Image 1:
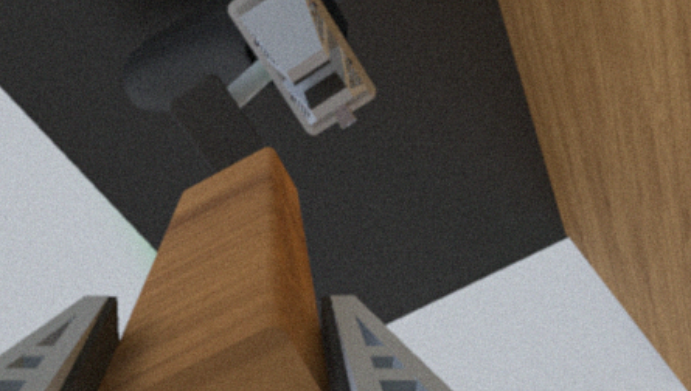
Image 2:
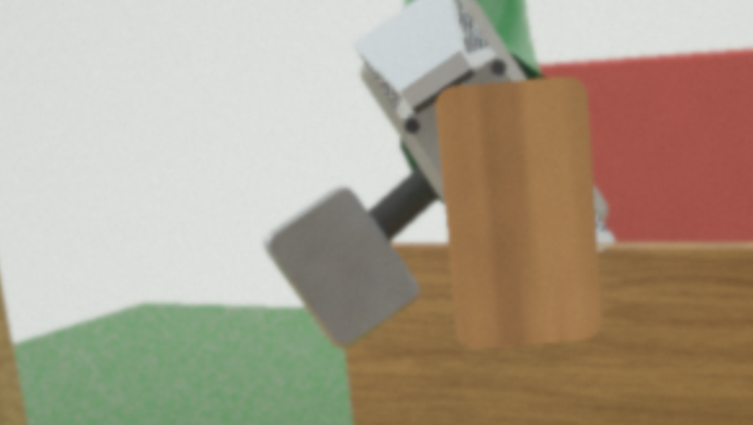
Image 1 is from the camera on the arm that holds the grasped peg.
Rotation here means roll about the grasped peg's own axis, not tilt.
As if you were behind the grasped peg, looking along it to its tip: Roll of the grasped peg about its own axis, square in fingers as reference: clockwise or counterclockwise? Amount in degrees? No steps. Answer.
Counterclockwise, 29 degrees
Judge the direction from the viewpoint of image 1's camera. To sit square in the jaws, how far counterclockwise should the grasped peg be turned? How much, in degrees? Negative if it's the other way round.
-29
